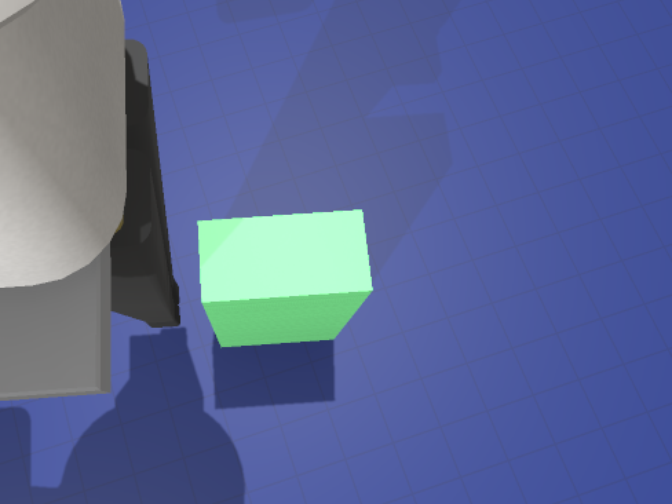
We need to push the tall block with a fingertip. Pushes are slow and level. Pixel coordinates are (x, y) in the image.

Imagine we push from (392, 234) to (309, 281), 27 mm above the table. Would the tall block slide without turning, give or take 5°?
Yes.
